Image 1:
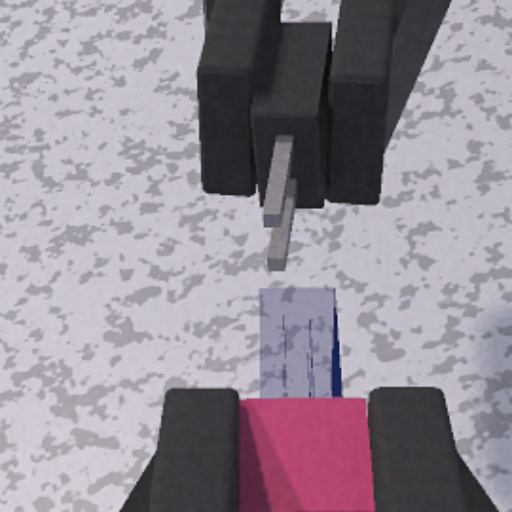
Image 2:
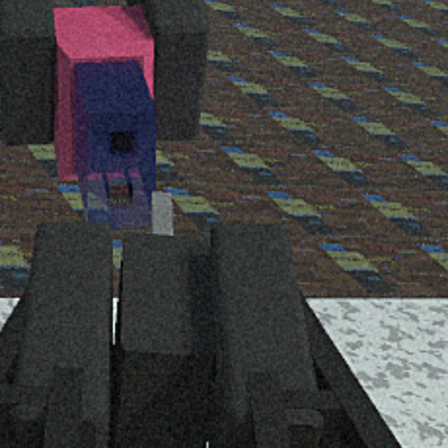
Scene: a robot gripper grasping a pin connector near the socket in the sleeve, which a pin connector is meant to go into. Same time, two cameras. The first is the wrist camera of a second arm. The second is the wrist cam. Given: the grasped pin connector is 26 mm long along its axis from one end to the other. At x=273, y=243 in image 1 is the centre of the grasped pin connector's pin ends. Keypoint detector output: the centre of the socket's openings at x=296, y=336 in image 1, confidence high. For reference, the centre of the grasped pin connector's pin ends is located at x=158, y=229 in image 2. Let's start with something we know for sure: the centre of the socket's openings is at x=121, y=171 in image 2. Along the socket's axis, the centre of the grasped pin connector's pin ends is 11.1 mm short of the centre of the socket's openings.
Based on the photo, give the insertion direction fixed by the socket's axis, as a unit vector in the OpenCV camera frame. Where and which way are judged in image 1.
[-0.01, 0.72, -0.69]
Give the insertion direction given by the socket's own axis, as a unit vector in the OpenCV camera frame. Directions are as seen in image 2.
[-0.09, -0.42, 0.90]
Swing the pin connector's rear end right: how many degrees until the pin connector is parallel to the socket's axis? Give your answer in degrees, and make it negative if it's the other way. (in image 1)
-8
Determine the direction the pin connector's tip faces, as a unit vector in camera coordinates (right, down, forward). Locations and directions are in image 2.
[0.04, -0.43, 0.90]
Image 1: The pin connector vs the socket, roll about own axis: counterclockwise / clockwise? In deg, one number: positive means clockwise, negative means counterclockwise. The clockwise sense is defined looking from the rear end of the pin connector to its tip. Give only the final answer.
4
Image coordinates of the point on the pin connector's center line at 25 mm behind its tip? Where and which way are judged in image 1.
x=302, y=74
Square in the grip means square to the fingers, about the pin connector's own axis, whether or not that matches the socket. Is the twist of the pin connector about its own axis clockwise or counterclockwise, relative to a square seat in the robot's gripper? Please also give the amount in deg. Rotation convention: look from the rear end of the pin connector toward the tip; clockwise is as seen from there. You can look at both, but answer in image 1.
clockwise, 4 degrees
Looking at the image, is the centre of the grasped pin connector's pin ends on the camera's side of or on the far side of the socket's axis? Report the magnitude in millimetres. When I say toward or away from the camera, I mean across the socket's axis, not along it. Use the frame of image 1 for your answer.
camera's side, 0.2 mm
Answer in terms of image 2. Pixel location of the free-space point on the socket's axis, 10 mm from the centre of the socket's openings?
x=136, y=225
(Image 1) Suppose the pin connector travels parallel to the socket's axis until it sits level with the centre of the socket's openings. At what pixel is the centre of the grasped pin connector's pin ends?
x=276, y=335
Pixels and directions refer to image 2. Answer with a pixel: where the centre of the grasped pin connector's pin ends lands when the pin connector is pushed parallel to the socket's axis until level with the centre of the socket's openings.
x=140, y=168
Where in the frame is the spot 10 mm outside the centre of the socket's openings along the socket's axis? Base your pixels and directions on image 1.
x=292, y=253
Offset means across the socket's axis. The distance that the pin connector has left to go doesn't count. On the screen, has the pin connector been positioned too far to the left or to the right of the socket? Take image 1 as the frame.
It has been positioned too far to the left.
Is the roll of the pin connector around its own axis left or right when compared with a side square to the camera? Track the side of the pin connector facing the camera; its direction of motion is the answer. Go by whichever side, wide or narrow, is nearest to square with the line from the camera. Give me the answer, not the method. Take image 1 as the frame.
left
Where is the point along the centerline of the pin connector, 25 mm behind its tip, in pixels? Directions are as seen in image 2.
x=161, y=413
